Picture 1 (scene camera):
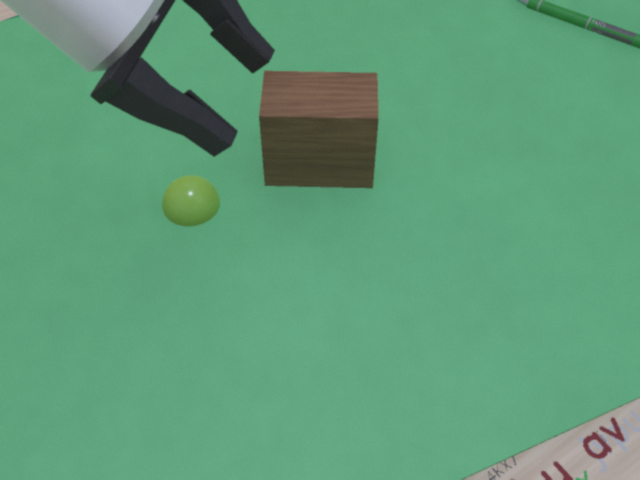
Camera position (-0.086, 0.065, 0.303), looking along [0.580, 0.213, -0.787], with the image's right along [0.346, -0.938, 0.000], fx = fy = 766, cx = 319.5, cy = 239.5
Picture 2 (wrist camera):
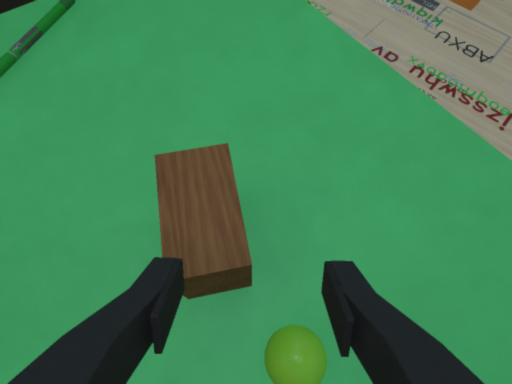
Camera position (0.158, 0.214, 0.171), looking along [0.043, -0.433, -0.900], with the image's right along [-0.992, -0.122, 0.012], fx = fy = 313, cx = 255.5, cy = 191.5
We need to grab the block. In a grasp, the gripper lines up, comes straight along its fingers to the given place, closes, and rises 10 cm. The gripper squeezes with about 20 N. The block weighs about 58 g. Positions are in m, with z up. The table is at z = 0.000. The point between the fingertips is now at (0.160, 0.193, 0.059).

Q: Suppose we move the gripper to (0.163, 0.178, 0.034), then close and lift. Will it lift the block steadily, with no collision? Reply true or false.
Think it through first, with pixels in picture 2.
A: Open fingertips: (194, 250) and (304, 252)
Their height above the table: 0.034 m
Way in: a finger hits the block at (164, 282).
Answer: false

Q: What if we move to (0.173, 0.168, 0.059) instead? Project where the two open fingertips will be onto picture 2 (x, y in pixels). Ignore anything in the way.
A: (165, 206) and (291, 209)

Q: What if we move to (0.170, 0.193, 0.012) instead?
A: (182, 290) and (282, 292)
